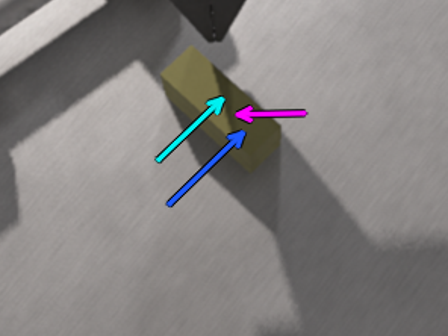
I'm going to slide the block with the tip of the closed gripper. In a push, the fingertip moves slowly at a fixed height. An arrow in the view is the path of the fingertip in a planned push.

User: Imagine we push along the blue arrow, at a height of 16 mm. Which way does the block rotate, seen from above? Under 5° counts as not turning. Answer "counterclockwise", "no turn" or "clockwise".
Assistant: counterclockwise
